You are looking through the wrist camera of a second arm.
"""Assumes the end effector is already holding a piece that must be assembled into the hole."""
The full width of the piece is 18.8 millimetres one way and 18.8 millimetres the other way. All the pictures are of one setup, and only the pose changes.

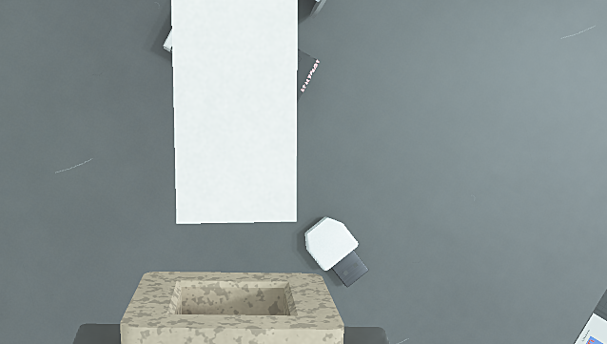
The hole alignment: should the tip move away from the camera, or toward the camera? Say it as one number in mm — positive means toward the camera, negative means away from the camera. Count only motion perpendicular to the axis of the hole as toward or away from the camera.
0.1
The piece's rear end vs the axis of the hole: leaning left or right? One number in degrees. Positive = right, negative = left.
-1
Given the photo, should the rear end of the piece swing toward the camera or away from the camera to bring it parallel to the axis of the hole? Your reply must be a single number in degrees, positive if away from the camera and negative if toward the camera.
-1
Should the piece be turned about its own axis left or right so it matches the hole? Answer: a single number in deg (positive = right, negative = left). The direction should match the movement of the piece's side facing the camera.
-3
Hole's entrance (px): (232,296)
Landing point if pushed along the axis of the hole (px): (232,296)

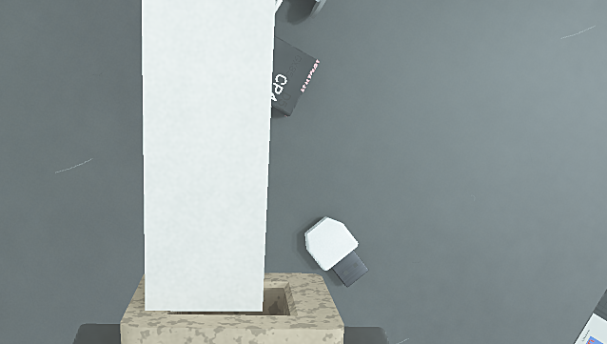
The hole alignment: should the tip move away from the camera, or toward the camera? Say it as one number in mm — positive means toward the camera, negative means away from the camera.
0.2
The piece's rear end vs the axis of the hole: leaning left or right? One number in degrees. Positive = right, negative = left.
1
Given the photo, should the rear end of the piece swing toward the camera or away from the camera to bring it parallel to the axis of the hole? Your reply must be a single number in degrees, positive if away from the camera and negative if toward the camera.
7
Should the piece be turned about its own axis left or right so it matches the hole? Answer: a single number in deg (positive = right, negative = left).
-3
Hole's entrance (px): (232,296)
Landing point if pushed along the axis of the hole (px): (203,296)

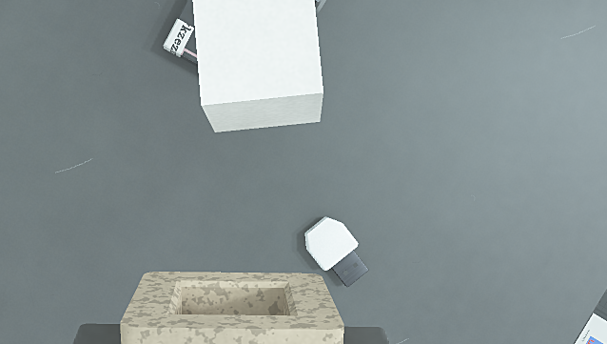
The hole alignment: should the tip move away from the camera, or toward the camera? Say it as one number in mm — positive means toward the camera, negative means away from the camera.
0.6
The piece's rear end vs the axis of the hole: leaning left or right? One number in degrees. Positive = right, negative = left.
-6
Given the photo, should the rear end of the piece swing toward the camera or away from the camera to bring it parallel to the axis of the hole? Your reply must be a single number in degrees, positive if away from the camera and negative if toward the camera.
-16
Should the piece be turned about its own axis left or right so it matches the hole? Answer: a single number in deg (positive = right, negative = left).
4
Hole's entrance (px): (232,296)
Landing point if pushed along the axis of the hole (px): (261,296)

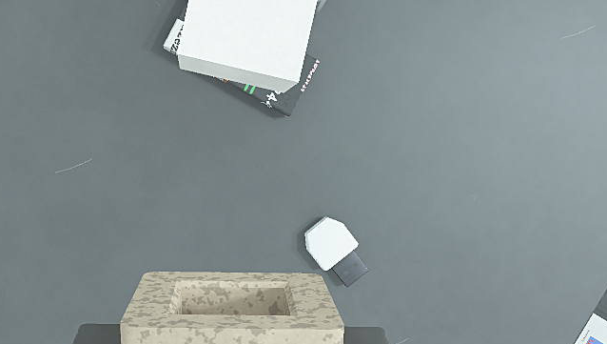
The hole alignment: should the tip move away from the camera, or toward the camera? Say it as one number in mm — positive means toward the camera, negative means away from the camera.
0.1
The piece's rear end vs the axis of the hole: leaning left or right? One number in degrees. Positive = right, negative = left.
12
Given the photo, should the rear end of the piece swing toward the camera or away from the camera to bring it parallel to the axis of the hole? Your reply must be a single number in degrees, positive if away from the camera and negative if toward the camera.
-6
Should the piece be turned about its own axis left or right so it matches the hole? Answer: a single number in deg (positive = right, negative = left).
-3
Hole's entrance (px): (232,296)
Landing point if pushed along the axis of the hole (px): (232,296)

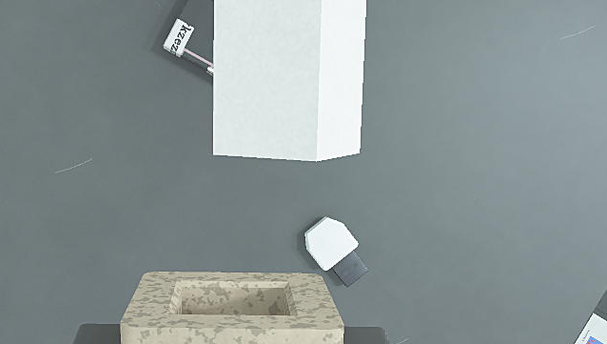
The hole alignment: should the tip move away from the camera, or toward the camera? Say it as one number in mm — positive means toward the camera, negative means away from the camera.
4.1
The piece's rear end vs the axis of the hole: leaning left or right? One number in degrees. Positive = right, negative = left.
0
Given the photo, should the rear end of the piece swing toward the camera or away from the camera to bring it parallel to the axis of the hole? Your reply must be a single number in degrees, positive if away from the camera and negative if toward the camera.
0
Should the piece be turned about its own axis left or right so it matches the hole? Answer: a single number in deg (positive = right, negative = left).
30
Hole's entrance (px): (232,296)
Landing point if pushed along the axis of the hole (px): (284,291)

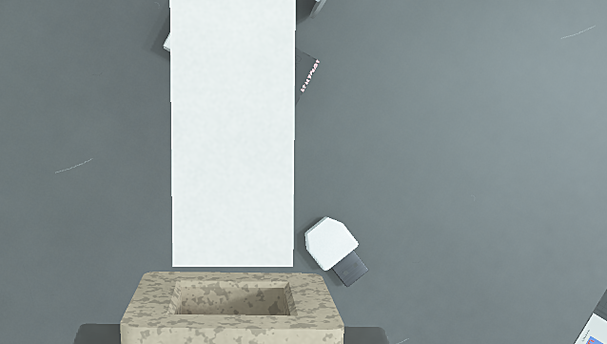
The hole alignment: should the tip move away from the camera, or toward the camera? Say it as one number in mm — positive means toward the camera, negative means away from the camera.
-1.9
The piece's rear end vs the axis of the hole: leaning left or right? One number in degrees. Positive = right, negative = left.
-1
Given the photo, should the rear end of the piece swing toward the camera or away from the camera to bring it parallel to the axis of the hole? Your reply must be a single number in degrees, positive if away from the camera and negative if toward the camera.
-4
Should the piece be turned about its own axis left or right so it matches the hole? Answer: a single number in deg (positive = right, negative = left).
1
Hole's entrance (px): (232,296)
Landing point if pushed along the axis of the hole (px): (233,299)

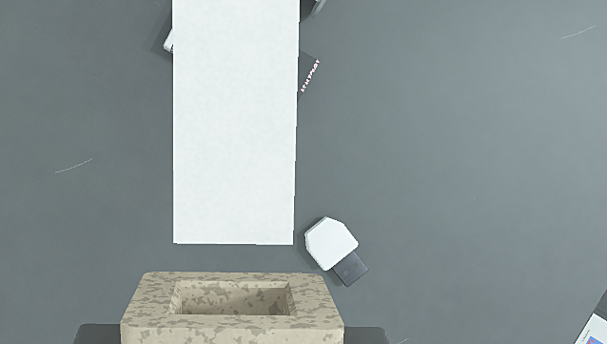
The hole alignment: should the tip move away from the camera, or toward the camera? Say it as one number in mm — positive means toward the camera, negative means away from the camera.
0.0
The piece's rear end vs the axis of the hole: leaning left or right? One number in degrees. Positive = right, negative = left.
0
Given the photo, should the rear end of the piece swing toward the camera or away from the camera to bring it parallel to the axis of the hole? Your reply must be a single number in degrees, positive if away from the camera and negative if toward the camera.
0
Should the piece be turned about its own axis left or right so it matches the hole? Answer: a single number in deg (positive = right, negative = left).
0
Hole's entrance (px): (232,296)
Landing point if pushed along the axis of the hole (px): (232,296)

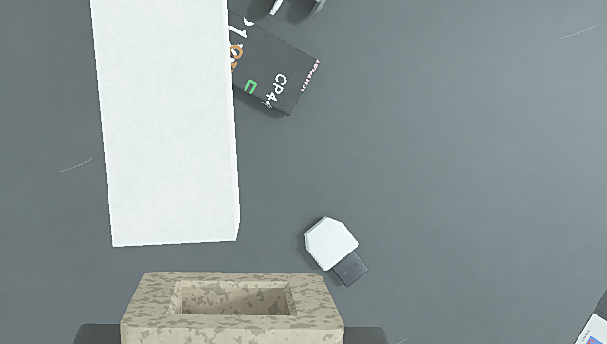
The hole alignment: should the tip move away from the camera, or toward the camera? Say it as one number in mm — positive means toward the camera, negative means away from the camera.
-3.6
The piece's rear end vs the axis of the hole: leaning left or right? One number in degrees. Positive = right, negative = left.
-4
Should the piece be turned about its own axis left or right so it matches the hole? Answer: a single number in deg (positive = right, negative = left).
2
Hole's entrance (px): (232,296)
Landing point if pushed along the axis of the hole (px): (181,302)
